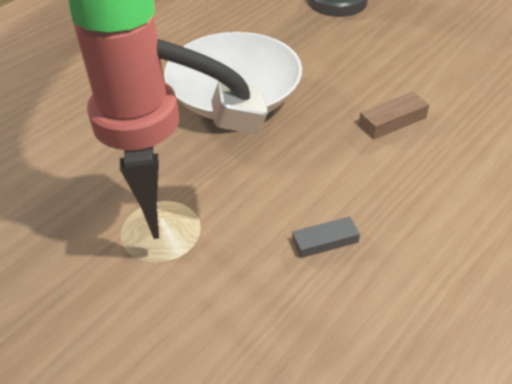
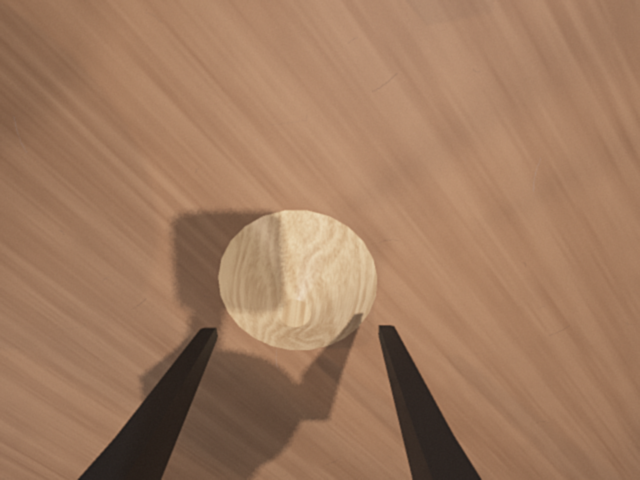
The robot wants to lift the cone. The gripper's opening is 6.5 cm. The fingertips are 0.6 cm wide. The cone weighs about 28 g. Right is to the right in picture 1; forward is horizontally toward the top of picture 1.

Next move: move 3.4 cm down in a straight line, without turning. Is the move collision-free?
No.
